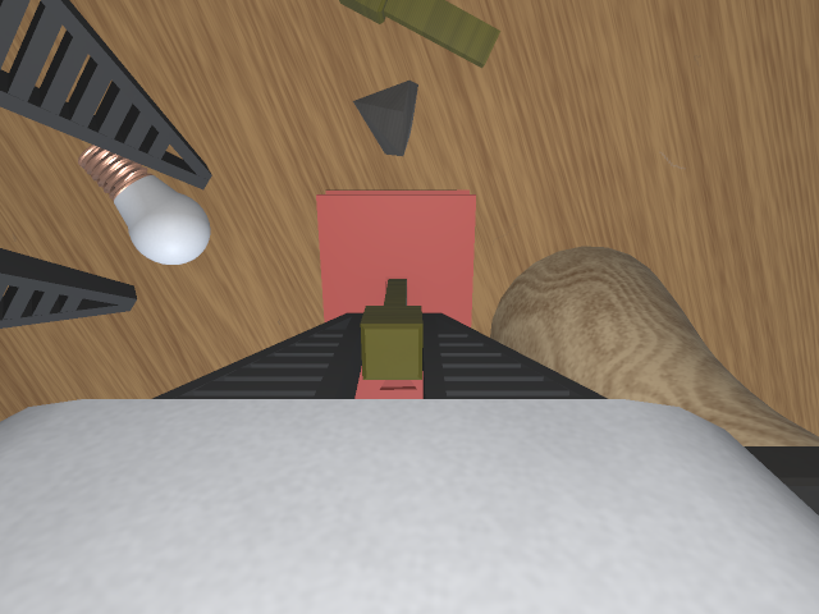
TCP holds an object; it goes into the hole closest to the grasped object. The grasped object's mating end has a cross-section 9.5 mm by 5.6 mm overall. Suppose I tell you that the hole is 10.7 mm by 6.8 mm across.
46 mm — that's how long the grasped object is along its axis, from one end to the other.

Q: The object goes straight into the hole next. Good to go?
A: Yes. It's lined up and straight, so push it straight in.
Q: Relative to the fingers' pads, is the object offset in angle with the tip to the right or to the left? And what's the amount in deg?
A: Left, 1°
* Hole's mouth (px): [396, 293]
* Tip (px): [397, 293]
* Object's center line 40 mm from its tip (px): [392, 343]
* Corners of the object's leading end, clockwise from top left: [388, 278], [406, 278], [406, 308], [388, 308]
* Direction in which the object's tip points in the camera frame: [-0.01, -0.30, 0.95]
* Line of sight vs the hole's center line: 17°
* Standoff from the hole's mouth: 0.2 mm
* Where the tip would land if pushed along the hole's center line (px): [397, 293]
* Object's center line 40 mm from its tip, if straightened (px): [393, 345]
